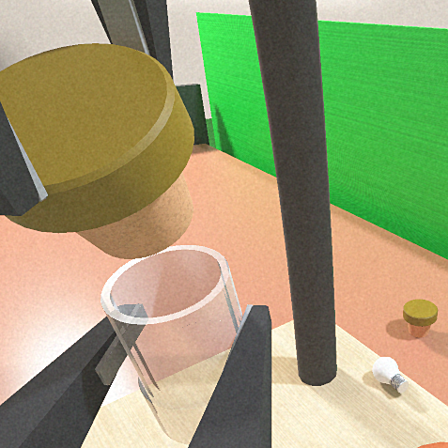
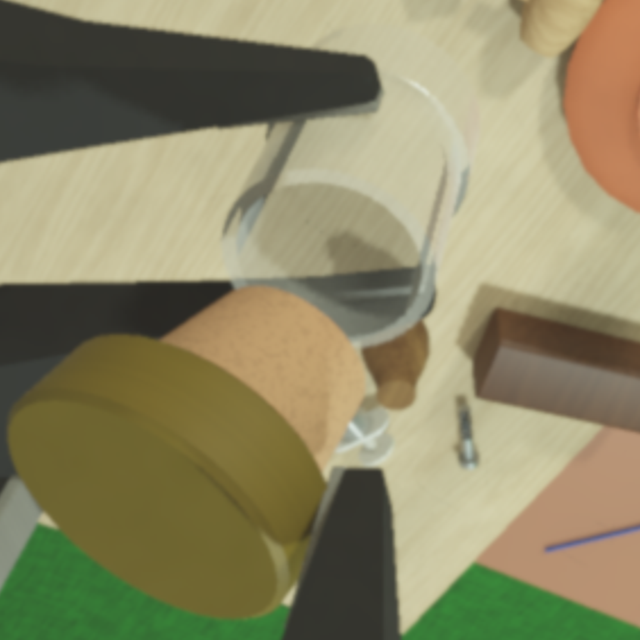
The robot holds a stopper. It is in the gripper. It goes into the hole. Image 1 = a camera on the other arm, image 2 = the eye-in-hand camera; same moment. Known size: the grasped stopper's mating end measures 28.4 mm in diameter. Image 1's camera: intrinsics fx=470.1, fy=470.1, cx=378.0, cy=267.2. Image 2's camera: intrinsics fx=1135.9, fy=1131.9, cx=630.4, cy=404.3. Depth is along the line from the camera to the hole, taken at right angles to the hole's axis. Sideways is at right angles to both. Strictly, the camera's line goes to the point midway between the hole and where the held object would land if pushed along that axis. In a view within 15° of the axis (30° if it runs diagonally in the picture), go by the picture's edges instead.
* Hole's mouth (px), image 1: (167, 280)
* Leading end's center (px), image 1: (143, 217)
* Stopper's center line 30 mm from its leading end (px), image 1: (71, 120)
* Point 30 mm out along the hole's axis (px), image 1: (127, 182)
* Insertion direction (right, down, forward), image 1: [0.02, 0.78, 0.63]
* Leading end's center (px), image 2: (291, 354)
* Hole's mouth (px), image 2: (329, 263)
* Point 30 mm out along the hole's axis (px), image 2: (284, 383)
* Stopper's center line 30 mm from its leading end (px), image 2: (158, 499)
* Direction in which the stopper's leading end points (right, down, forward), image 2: [0.35, -0.64, 0.68]
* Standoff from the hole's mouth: 21 mm
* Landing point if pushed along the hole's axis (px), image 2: (323, 272)
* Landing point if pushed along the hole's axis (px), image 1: (170, 284)

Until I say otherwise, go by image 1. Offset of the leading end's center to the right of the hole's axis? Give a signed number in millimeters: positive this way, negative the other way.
0

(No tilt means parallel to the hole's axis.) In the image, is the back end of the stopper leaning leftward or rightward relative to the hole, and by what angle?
Leftward, 10°

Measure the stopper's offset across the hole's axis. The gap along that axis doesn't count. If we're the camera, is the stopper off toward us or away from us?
toward us

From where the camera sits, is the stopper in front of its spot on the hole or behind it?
in front

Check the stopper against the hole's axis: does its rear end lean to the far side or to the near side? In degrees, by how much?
Near side, 18 degrees

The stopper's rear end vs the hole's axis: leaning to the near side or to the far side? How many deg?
Near side, 18 degrees

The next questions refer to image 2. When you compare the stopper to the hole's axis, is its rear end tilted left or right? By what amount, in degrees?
Left, 17 degrees

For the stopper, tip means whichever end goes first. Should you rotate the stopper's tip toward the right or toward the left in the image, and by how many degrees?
Toward the left, 17°
